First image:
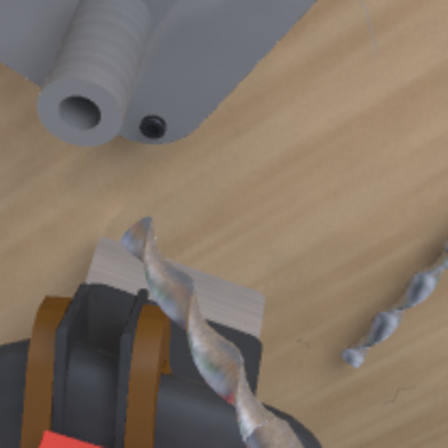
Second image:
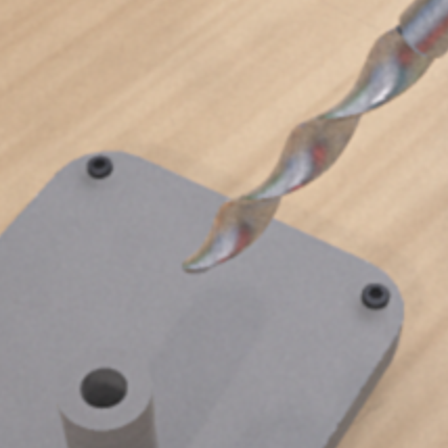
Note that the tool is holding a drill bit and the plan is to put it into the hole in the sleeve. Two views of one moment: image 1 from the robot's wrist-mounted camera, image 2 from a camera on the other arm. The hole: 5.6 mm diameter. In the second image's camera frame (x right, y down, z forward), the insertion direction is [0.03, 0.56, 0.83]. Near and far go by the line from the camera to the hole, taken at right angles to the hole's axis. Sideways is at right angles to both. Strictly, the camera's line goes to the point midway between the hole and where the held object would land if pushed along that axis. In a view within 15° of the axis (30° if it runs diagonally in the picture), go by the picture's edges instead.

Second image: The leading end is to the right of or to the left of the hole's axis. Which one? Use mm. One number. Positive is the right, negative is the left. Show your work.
Leading end at (198, 263), hole at (103, 388)
Gap along the axis ≈ 22.1 mm
Pushed straight in, it lands at (203, 380)
Its miss has a component of 100.0 px to the right
Scale that way ≈ 8.72 px/mm
Offset = 100.0 / 8.72 = 11.5 mm
Answer: 11.5

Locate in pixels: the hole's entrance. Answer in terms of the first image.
(79, 113)

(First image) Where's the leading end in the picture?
(136, 230)

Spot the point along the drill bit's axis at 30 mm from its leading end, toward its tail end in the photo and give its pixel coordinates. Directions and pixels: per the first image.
(248, 406)

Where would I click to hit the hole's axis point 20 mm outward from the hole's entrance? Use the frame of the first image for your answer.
(43, 212)

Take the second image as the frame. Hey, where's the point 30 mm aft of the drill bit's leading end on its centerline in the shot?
(387, 70)

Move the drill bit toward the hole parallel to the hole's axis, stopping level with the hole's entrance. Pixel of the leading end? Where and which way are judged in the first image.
(167, 119)
